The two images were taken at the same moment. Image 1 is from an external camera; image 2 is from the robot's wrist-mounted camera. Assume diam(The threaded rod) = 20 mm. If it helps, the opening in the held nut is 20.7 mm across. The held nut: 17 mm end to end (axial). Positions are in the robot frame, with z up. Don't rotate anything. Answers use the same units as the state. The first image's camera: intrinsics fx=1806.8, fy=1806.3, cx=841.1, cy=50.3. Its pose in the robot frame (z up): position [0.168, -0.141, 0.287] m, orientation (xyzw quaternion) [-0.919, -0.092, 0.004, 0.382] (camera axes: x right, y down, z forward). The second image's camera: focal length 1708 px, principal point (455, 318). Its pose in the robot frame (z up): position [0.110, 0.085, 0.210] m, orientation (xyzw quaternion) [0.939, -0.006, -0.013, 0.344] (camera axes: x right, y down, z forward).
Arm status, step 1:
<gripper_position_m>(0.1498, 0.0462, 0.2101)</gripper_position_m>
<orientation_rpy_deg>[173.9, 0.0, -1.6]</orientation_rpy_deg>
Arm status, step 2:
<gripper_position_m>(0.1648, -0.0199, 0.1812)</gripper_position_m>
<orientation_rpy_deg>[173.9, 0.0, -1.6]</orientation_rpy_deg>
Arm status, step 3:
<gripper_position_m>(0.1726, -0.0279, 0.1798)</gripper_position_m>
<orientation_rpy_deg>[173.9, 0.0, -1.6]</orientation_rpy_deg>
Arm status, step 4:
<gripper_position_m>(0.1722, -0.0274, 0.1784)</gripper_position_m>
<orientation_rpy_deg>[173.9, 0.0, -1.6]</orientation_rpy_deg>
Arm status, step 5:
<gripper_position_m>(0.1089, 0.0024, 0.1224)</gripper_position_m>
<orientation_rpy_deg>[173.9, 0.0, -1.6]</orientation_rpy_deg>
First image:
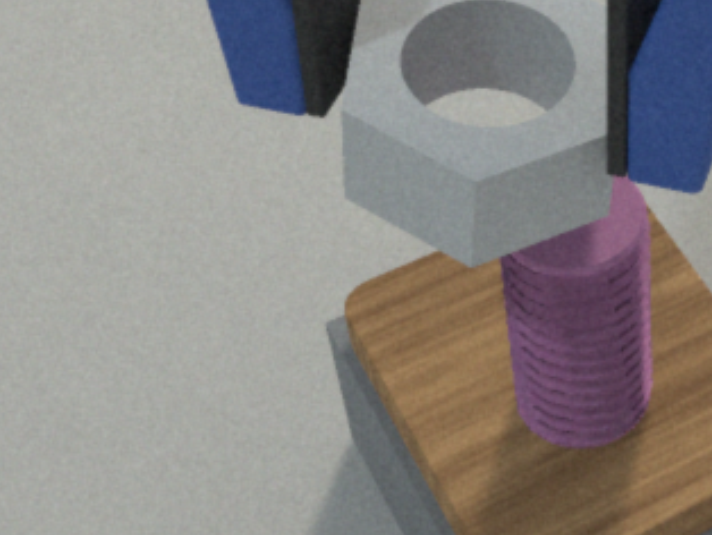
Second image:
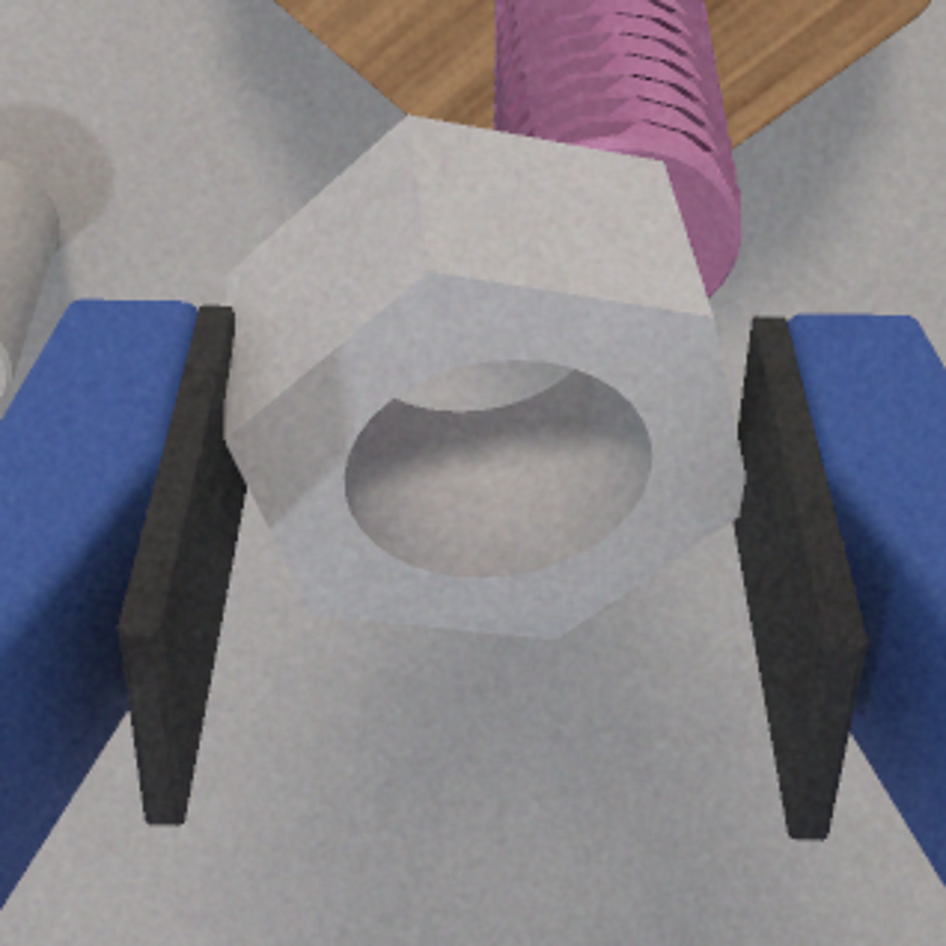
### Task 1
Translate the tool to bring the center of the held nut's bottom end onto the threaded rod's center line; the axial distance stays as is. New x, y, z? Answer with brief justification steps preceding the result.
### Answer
Now at (0.1089, 0.0024, 0.1224)
Move by (0.0113, -0.0006, 0.0000)
x: 0.1089 + 0.0113 = 0.1202
y: 0.0024 - 0.0006 = 0.0018
z: 0.1224 + 0.0000 = 0.1224
Final answer: (0.1202, 0.0018, 0.1224)
